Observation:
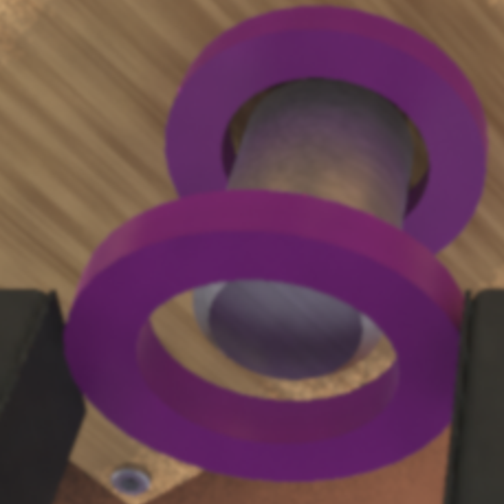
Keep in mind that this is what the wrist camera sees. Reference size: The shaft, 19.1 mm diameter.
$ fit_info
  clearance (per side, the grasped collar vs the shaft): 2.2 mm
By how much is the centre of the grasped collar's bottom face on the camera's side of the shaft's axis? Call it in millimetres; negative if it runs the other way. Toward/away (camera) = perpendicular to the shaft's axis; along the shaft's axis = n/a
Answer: 6.1
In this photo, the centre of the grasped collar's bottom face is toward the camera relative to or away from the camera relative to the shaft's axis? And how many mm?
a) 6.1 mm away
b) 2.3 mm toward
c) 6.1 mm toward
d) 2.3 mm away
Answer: c
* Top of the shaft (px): (285, 325)
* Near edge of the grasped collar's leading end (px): (310, 192)
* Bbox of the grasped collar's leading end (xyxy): [80, 186, 472, 438]
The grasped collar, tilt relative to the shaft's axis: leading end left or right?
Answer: Left
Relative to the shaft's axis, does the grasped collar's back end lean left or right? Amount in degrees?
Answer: Right, 2°
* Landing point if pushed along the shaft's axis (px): (288, 279)
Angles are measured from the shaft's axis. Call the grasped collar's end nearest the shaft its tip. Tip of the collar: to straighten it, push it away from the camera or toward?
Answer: Away
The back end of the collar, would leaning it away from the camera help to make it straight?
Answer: No
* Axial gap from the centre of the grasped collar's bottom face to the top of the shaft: 5.7 mm
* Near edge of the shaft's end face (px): (299, 270)
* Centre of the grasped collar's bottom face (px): (277, 322)
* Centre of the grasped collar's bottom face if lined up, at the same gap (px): (275, 369)
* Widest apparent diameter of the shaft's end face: 155 px
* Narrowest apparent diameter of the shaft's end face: 110 px
